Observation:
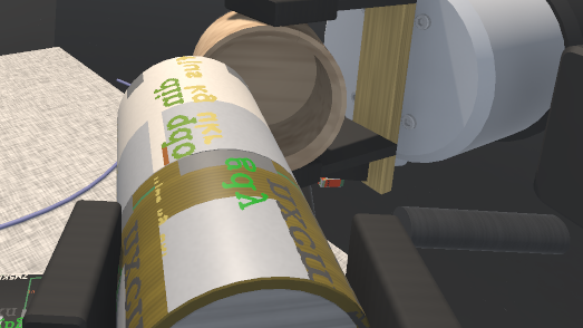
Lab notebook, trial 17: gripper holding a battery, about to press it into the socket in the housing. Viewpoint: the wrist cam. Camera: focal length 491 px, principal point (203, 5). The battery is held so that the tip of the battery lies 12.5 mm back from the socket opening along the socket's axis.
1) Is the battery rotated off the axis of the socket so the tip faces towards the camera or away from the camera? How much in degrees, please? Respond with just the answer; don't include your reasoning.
Towards, 7.8°

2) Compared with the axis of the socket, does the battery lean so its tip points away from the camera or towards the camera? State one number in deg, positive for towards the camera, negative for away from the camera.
7.8

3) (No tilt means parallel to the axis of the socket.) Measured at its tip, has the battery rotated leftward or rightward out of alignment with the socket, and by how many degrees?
Leftward, 10.1°

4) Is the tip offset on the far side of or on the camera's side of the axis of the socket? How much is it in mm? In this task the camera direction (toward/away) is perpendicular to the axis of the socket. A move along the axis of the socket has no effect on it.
Camera's side, 2.8 mm

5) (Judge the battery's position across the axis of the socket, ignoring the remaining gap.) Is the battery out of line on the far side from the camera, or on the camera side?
On the camera side, 2.8 mm.
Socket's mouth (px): (266, 102)
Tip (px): (186, 117)
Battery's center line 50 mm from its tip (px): (231, 303)
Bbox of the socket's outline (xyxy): [199, 38, 334, 163]
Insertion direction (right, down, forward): [0.02, -0.21, 0.98]
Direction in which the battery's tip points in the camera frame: [-0.16, -0.32, 0.93]
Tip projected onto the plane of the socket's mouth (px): (189, 97)
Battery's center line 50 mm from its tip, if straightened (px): (166, 272)
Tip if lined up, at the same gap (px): (271, 123)
